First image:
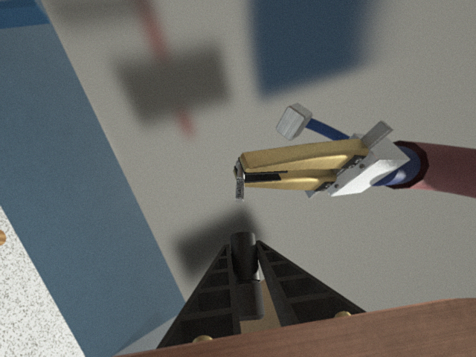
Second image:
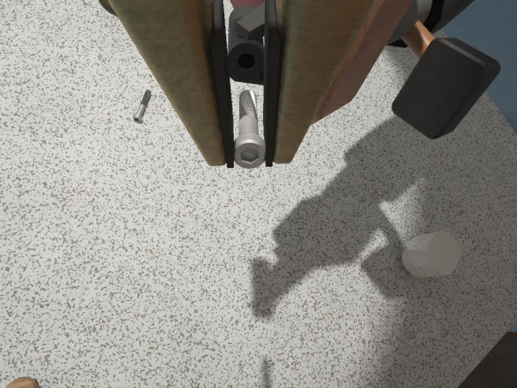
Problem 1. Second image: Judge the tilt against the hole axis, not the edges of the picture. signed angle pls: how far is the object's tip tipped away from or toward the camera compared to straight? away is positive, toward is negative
+8°
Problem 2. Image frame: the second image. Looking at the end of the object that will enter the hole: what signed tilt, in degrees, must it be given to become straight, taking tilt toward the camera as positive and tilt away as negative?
8°
